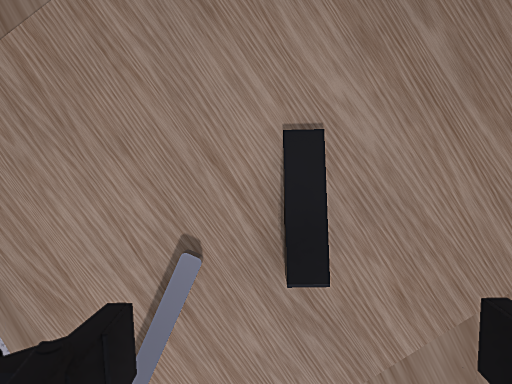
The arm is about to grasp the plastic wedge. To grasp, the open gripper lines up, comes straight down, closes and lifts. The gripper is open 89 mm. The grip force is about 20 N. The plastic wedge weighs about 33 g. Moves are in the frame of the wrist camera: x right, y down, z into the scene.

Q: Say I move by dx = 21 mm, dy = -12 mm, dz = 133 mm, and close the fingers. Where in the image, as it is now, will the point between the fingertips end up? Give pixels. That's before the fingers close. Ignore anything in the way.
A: (313, 234)

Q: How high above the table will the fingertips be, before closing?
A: 27 mm

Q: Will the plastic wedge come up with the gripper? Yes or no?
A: No
